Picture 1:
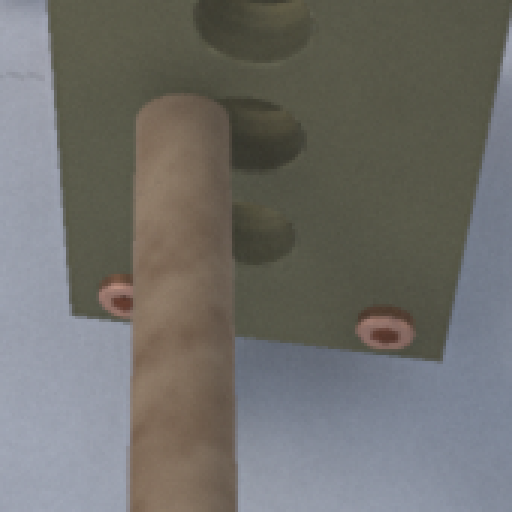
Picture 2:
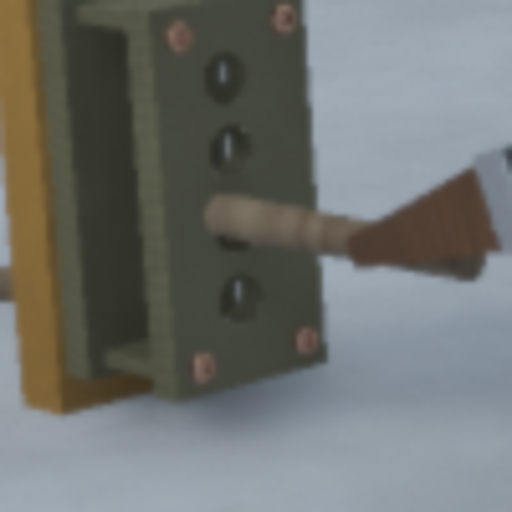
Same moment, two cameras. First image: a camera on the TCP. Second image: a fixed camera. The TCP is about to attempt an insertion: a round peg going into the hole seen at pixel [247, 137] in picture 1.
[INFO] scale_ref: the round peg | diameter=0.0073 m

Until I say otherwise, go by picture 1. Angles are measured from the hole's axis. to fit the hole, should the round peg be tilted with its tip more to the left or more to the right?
right
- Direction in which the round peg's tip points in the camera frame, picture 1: [0.00, -0.75, 0.66]
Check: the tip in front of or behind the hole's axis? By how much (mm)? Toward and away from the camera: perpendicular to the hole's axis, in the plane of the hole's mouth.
In front, 3 mm
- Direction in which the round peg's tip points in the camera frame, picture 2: [-0.83, -0.16, 0.54]
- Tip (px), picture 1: (182, 123)
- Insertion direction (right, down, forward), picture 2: [-0.74, -0.15, 0.66]
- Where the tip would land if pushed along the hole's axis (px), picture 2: (212, 213)
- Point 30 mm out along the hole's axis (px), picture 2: (347, 248)
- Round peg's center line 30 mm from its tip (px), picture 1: (182, 481)
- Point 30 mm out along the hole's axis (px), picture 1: (195, 476)
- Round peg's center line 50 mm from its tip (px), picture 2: (440, 255)
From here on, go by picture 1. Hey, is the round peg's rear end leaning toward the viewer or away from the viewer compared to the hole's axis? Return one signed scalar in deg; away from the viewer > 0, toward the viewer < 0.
+1
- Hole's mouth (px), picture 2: (236, 225)
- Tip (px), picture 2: (219, 214)
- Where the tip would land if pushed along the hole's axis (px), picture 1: (186, 104)
